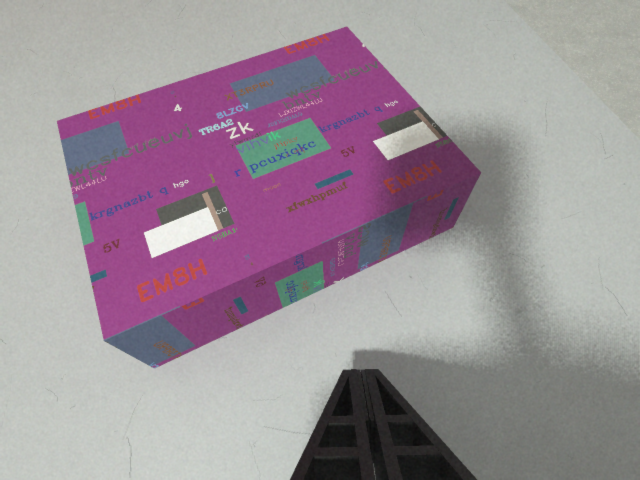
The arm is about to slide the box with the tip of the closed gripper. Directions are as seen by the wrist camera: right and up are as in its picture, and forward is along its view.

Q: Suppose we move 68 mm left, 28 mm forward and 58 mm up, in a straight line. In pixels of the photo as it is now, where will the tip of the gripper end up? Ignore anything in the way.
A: [183, 215]

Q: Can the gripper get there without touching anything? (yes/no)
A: no
